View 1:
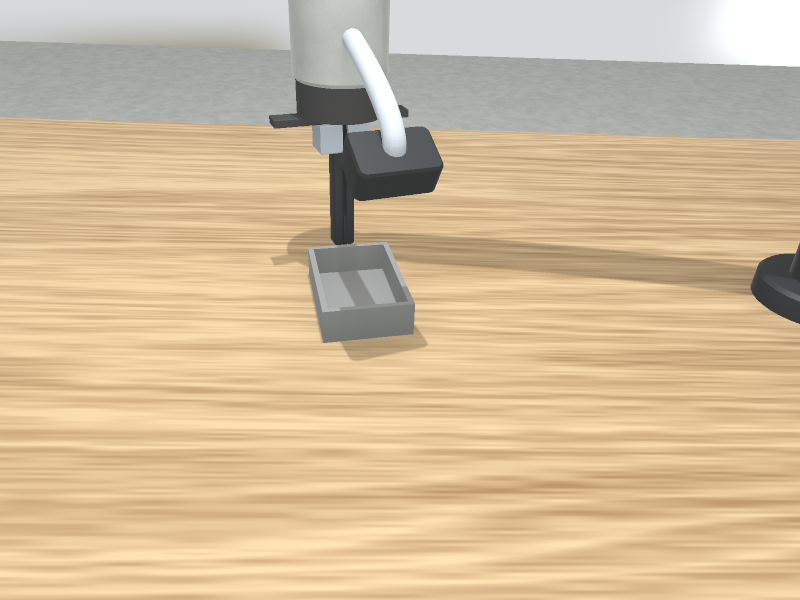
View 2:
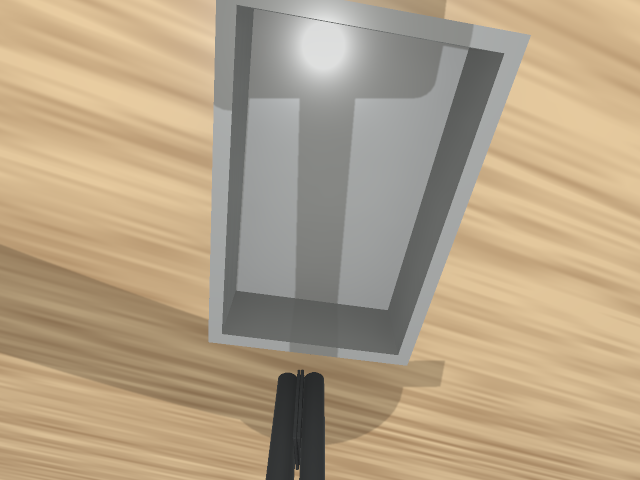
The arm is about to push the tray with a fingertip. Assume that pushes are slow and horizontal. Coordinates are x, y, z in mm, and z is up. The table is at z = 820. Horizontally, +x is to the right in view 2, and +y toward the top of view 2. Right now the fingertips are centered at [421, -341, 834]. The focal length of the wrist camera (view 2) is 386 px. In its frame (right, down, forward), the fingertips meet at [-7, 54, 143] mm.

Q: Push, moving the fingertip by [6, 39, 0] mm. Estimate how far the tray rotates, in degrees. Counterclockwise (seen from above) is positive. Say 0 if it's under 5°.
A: 0

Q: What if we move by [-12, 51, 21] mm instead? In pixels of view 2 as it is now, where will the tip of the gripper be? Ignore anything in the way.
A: [247, 314]
